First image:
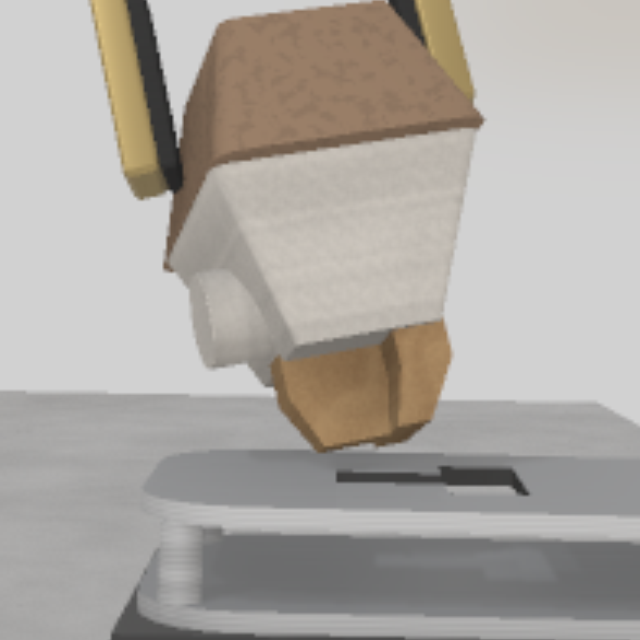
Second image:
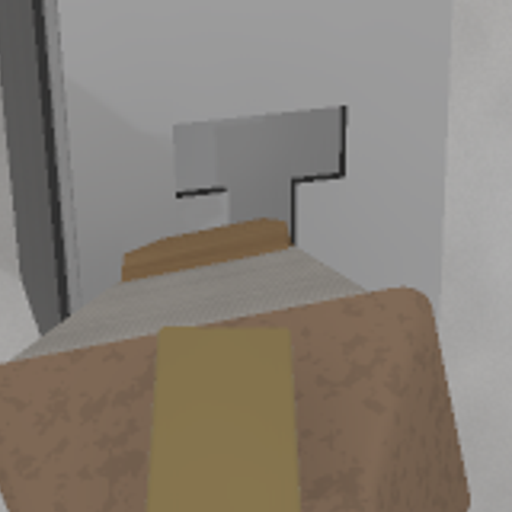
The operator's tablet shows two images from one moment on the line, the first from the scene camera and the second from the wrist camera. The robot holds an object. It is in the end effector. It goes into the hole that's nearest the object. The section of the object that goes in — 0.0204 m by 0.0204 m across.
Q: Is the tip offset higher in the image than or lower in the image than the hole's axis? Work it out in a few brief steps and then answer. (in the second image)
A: Tip at (224, 268), hole at (262, 200)
Gap along the axis ≈ 3.8 mm
Pushed straight in, it lands at (217, 258)
Its miss has a component of 53.5 px down in the image
Scale that way ≈ 7.09 px/mm
Offset = 53.5 / 7.09 = 7.5 mm
Answer: lower

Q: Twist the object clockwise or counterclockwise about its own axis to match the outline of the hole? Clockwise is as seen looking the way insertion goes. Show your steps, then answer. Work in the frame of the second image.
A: Across its tip, its midline runs from (175, 278) to (274, 258)
Matched to the hole, that would run from (173, 268) to (275, 268)
So it's rolled about 14° counterclockwise
Answer: clockwise

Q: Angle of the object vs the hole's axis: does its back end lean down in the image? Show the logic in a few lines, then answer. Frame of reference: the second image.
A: Tip at (224, 268)
10 mm back along its center line: (224, 317)
If it were straight, that would be at (246, 297)
The difference has a component of 19.3 px down in the image
At about 7.37 px/mm, that's 19.3 / 7.37 = 2.6 mm
Its back end leans asin(2.6 / 10) = 15° that way, so its tip points up in the image
Answer: yes

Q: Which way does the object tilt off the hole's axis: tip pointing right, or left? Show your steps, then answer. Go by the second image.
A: Tip at (224, 268)
10 mm back along its center line: (224, 317)
If it were straight, that would be at (246, 297)
The difference has a component of 20.1 px left
At about 7.79 px/mm, that's 20.1 / 7.79 = 2.6 mm
Its back end leans asin(2.6 / 10) = 15° that way, so its tip points right
Answer: right

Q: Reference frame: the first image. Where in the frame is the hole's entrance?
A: (428, 478)

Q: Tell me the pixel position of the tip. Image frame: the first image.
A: (370, 440)

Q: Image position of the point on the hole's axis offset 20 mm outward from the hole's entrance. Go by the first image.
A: (433, 317)

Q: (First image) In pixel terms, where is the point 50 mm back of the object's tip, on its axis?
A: (288, 83)

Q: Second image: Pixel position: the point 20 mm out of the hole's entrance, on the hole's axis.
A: (311, 254)

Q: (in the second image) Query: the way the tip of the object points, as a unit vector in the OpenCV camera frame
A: [0.01, -0.62, 0.78]

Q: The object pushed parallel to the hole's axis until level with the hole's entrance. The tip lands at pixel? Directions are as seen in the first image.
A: (369, 470)

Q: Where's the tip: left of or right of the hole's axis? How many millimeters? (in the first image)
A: left, 7.5 mm

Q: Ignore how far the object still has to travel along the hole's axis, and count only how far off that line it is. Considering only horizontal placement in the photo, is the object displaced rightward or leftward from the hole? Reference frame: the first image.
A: It's displaced leftward.
